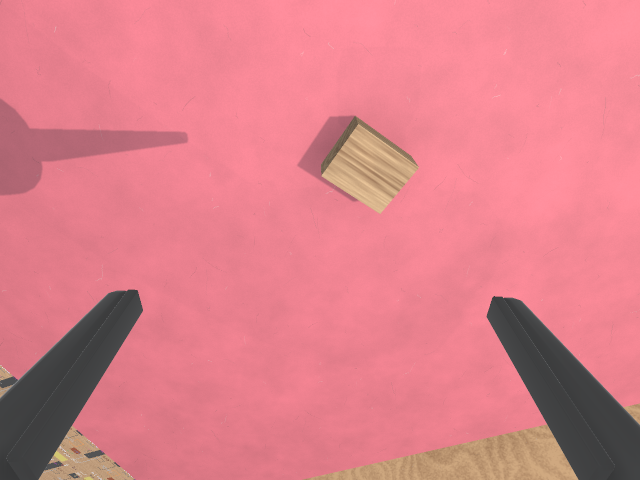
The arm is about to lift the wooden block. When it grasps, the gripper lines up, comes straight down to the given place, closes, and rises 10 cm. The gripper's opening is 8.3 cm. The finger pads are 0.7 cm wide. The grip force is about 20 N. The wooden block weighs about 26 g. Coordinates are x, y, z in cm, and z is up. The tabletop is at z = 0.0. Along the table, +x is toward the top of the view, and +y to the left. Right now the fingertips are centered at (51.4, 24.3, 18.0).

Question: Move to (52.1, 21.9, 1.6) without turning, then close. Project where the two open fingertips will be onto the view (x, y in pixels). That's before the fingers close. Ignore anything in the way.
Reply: (290, 119) and (426, 122)

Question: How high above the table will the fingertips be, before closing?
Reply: 1.6 cm

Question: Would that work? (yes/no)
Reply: no
